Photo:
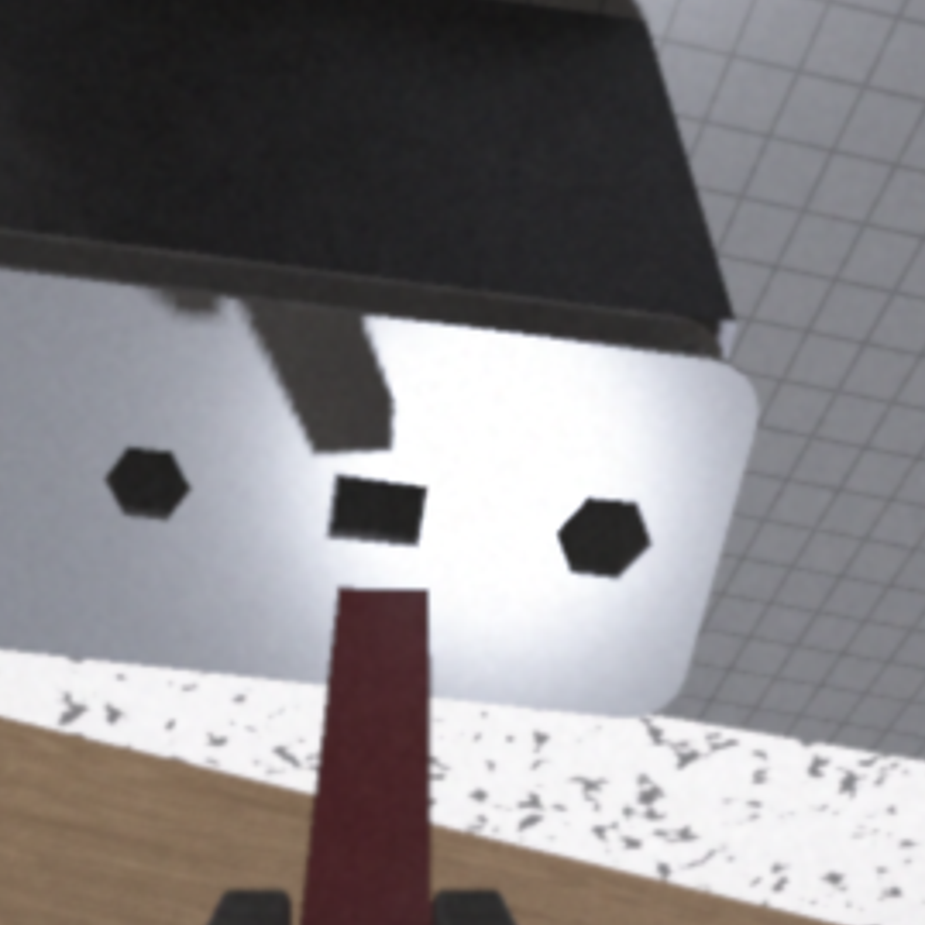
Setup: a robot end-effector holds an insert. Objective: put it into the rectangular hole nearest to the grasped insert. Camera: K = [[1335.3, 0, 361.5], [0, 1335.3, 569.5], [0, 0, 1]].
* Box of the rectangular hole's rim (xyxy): [329, 476, 427, 545]
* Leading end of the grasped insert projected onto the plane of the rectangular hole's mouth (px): [380, 511]
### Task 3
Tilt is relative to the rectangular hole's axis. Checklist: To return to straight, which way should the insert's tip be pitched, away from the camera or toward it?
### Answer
The tip should be pitched 2° away from the camera.
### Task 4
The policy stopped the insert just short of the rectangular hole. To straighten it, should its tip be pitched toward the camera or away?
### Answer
Its tip should be pitched away from the camera.
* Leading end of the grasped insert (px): [383, 615]
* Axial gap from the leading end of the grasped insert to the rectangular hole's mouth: 28.9 mm
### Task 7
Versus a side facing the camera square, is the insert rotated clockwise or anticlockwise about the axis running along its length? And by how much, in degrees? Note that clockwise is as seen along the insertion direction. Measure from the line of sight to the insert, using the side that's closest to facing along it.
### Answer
Anticlockwise, 2°
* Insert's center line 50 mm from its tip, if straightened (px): [392, 905]
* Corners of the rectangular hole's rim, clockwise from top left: [337, 476], [427, 487], [417, 545], [329, 535]
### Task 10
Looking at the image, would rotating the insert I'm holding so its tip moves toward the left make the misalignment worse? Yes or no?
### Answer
No
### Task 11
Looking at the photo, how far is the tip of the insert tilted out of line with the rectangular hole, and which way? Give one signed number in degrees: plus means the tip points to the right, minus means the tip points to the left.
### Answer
2°
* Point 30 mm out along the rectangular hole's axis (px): [380, 619]
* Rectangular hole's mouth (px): [377, 511]
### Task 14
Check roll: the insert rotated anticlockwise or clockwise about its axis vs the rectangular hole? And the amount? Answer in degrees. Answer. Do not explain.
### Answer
Anticlockwise, 7°
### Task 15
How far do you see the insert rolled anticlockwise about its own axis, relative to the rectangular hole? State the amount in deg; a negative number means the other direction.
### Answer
7
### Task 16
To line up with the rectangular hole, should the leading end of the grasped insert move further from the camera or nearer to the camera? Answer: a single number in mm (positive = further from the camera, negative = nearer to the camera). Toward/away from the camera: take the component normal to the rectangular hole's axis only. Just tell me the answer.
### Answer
0.0
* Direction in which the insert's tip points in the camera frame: [0.04, -0.49, 0.87]
